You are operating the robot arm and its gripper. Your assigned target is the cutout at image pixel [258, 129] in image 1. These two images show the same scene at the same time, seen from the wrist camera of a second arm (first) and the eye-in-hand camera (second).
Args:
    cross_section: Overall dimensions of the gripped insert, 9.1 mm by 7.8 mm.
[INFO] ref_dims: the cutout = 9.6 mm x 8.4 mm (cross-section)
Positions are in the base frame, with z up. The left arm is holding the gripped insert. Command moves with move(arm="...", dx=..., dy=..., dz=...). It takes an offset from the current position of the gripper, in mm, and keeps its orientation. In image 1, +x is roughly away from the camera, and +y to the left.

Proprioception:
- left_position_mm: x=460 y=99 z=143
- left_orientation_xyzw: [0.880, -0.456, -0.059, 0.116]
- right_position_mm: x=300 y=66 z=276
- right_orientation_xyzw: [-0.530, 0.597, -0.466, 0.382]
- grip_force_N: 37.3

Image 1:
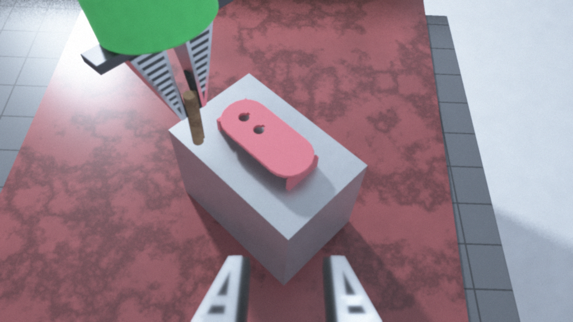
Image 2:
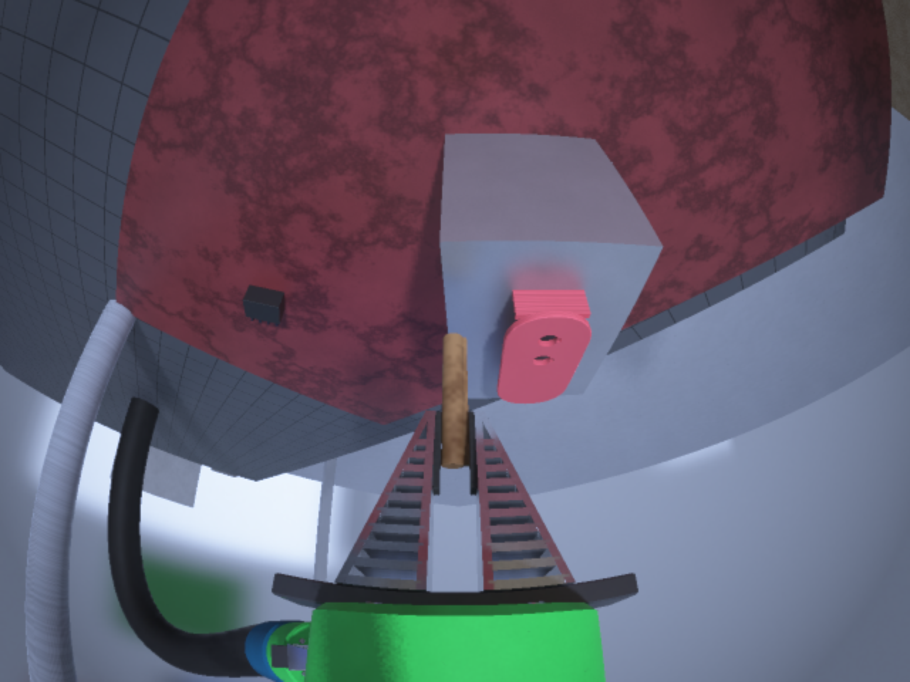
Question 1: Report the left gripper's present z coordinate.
143

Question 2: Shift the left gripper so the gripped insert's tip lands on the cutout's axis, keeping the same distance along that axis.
move(arm="left", dx=6, dy=-44, dz=0)
